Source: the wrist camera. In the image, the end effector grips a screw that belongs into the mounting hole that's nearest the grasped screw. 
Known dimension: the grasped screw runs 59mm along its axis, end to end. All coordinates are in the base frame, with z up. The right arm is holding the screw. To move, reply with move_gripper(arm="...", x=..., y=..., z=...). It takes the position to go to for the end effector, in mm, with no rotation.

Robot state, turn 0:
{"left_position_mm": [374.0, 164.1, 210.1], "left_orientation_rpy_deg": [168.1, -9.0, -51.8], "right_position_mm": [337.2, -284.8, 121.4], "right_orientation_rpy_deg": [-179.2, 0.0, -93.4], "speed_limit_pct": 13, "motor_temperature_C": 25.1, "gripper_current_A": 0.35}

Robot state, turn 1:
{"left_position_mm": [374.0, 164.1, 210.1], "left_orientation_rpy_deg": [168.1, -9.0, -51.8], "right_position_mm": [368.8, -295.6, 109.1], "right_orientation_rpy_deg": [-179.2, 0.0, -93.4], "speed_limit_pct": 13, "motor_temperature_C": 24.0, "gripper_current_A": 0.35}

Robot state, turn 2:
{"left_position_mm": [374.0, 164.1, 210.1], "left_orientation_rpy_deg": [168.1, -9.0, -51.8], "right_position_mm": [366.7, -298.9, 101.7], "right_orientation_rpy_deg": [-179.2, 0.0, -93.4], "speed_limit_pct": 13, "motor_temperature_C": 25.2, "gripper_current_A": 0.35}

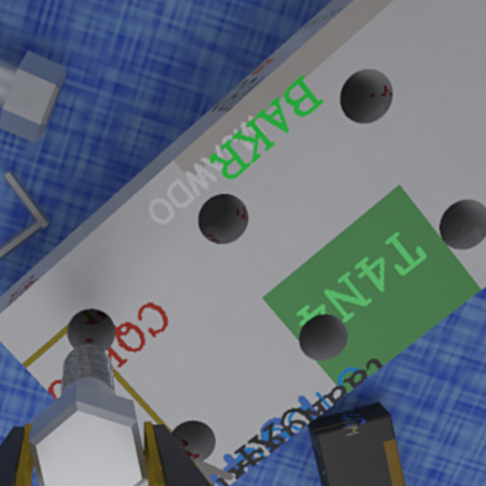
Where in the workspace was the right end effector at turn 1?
[368.8, -295.6, 109.1]
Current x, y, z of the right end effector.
[366.7, -298.9, 101.7]
